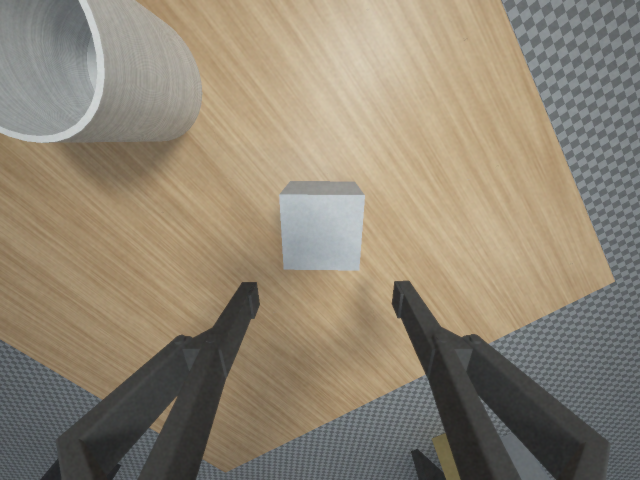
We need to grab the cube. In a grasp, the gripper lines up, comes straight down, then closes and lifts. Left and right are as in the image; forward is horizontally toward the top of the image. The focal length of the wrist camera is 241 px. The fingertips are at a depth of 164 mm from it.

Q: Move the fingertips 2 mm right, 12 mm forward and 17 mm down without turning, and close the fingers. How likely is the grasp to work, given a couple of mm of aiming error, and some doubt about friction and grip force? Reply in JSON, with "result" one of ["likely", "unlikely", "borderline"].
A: {"result": "unlikely"}

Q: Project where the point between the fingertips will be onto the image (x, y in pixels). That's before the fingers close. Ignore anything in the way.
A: [328, 266]

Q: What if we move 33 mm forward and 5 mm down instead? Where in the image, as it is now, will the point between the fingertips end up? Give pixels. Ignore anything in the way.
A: [325, 245]

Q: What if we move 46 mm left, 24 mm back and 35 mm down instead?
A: [271, 292]
